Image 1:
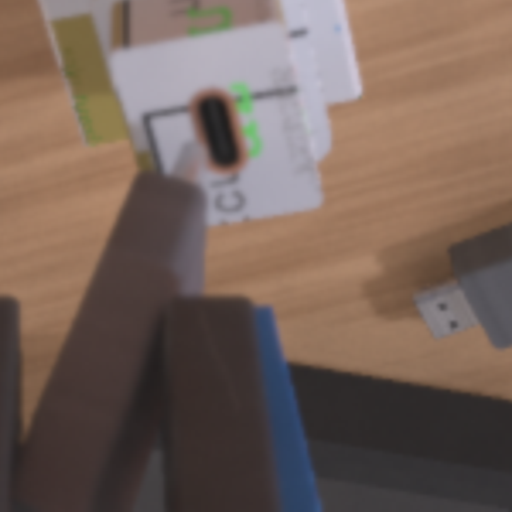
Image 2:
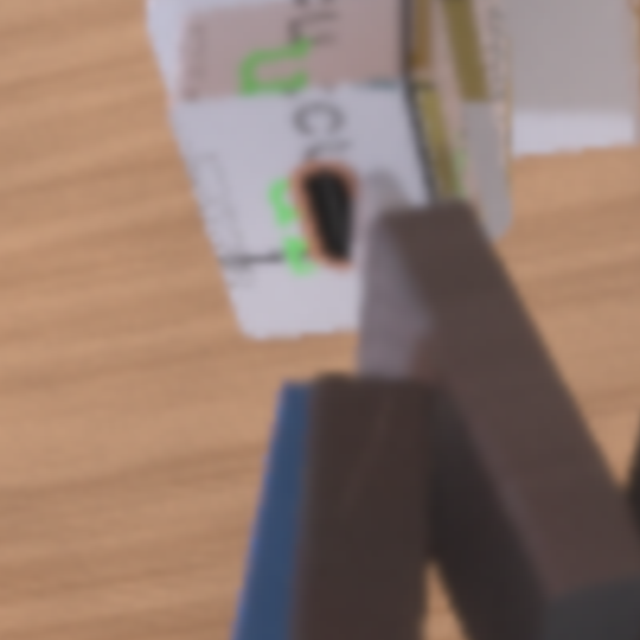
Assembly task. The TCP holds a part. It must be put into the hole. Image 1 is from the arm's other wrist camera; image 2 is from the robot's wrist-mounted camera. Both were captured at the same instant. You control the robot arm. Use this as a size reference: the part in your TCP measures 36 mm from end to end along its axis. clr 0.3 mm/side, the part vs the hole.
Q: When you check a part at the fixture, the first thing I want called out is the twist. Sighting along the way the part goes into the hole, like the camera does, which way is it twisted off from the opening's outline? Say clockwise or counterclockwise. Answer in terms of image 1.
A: clockwise
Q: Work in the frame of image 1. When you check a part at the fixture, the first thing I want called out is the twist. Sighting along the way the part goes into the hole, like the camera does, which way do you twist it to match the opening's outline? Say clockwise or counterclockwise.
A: counterclockwise
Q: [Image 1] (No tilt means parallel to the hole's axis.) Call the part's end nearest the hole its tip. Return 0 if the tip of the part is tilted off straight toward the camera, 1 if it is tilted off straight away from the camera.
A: 0
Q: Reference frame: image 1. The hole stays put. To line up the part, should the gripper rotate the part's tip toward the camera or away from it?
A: Rotate the tip 5.0° away from the camera.
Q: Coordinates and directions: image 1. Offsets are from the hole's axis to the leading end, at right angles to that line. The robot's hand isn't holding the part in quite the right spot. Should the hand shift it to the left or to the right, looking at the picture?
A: It should shift it to the right.
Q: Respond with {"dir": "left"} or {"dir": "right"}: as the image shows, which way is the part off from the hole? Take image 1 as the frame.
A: {"dir": "left"}
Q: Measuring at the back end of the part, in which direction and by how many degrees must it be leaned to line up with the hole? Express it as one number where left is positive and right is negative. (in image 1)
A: -19.2°
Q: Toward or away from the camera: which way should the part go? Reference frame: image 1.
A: Toward the camera
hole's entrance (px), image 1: (218, 131)
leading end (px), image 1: (194, 171)
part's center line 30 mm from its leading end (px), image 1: (77, 484)
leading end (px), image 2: (373, 218)
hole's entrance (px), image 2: (333, 215)
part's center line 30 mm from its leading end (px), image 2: (547, 581)
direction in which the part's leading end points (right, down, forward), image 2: [-0.31, -0.70, 0.64]
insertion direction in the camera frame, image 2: [0.02, -0.80, 0.60]
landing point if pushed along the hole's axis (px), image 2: (374, 189)
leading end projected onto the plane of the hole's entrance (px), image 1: (193, 153)
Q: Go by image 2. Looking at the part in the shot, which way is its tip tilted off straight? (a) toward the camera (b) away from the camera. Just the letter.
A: b
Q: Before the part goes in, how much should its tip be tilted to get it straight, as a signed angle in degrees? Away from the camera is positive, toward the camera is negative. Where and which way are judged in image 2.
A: -6.0°
